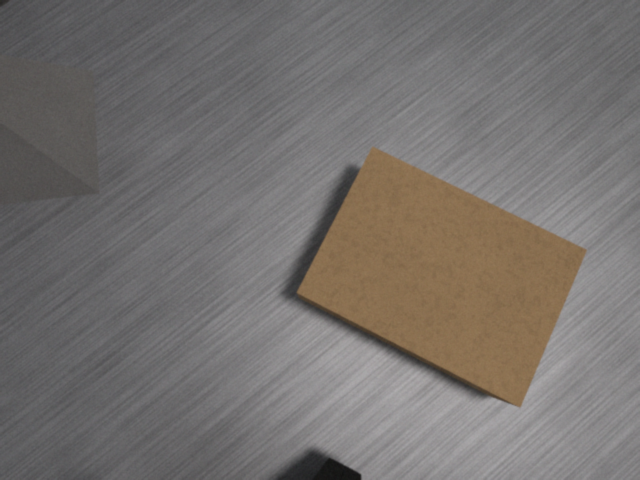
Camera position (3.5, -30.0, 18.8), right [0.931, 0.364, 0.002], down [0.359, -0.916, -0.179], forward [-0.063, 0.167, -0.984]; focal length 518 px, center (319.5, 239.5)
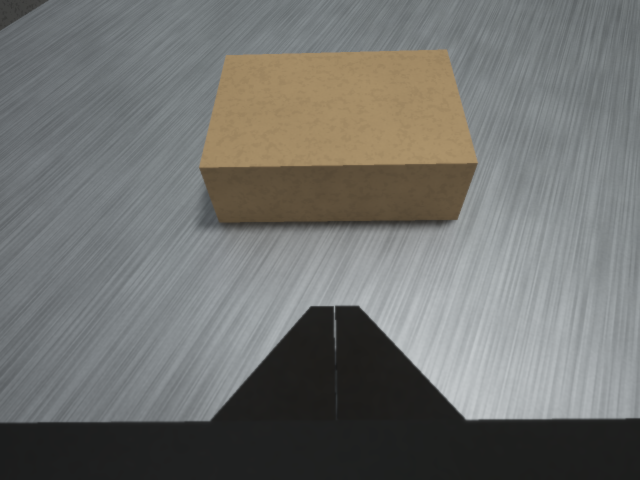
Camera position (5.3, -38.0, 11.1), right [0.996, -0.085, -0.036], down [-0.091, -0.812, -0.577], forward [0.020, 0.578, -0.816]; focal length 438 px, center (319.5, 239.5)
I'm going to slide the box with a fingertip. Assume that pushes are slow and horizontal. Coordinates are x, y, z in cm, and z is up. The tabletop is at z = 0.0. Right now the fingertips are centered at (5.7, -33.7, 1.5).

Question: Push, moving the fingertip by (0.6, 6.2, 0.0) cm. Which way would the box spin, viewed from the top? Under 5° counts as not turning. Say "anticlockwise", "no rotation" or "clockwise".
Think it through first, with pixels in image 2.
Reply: The push goes from (334, 324) to (334, 142).
In image 2, it goes mostly up.
The center of mass is at (336, 133). Projected to the push's height, it's at (336, 127).
The push's line passes through the center of mass.
Pushing up, through the center of mass, slides it with almost no turn.
Answer: no rotation

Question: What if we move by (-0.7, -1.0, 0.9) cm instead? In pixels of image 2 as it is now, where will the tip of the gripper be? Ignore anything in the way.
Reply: (304, 354)

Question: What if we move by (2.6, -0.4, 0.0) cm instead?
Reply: (446, 330)
